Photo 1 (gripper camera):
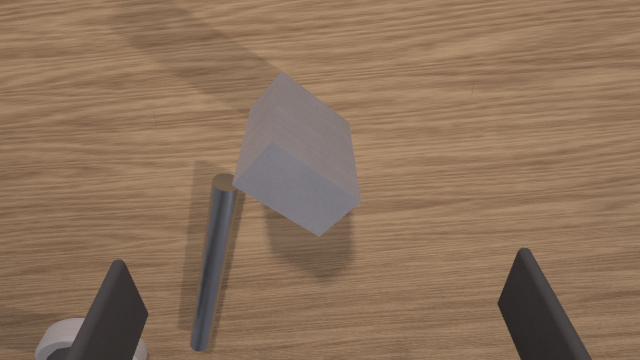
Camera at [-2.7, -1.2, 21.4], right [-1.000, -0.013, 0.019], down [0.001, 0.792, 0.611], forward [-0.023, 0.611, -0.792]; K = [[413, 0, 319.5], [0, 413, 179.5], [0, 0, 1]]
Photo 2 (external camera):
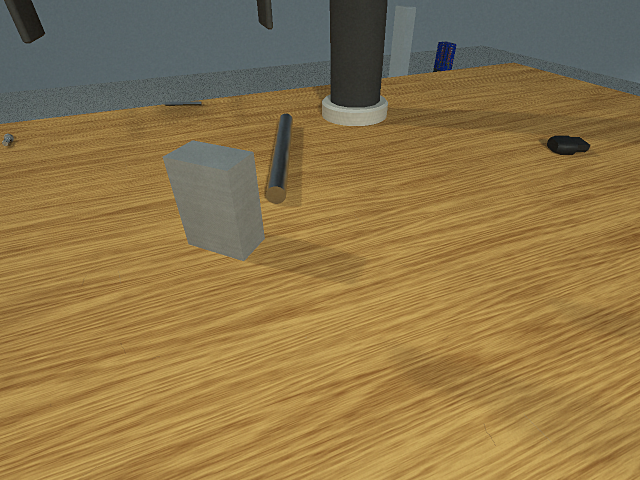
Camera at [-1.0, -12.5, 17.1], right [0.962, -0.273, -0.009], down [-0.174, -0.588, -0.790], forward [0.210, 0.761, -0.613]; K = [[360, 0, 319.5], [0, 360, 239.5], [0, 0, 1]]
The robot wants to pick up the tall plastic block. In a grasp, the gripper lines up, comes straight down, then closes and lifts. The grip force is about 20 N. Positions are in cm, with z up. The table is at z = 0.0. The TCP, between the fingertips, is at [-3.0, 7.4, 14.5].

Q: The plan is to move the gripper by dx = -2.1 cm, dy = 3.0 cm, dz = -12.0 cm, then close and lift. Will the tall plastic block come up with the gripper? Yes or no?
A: No

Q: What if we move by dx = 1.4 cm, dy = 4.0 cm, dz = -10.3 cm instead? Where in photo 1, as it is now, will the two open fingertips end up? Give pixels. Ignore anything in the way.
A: [196, 173] and [380, 168]

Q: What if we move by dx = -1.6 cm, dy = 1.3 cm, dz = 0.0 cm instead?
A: [208, 315] and [549, 305]

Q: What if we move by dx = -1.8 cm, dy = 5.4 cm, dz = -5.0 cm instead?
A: [250, 272] and [469, 266]

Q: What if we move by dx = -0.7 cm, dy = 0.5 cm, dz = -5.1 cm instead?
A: [206, 182] and [466, 175]
